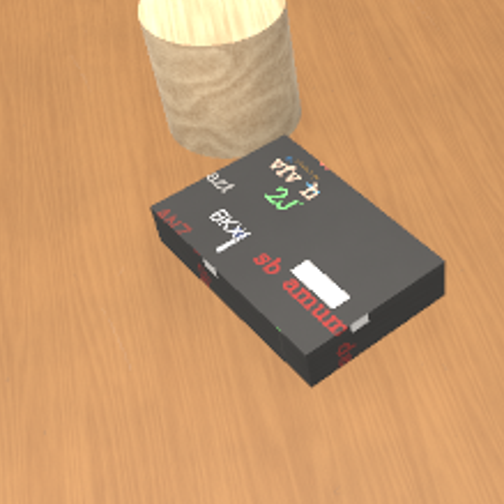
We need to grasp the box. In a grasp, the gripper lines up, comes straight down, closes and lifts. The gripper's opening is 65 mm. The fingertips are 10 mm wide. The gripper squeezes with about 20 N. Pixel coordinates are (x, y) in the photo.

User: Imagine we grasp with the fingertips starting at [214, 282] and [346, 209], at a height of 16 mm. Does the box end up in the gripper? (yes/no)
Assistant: no
